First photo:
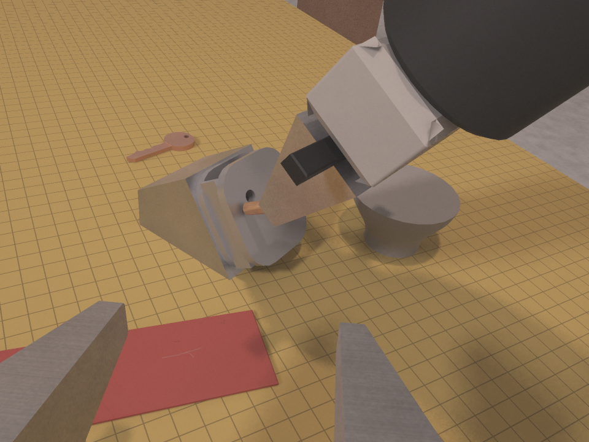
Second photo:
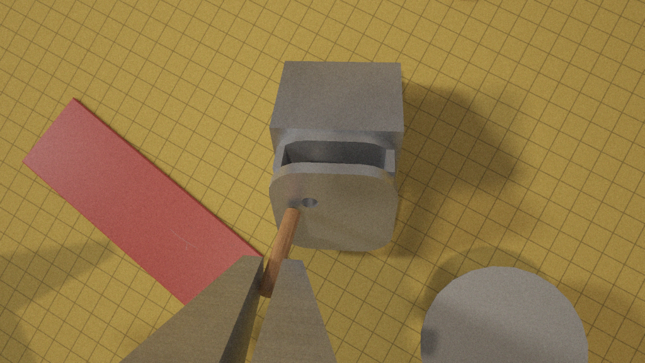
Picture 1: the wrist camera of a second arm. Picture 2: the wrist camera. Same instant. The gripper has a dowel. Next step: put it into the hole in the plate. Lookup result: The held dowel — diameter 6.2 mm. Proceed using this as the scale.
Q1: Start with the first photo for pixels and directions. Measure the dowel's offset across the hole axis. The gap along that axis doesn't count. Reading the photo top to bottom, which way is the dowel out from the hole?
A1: Toward the bottom

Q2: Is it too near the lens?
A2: Yes

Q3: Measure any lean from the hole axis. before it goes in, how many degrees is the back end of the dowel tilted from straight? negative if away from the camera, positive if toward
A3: +8°

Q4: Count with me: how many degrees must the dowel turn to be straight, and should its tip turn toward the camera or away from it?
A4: 8 degrees, toward the camera.
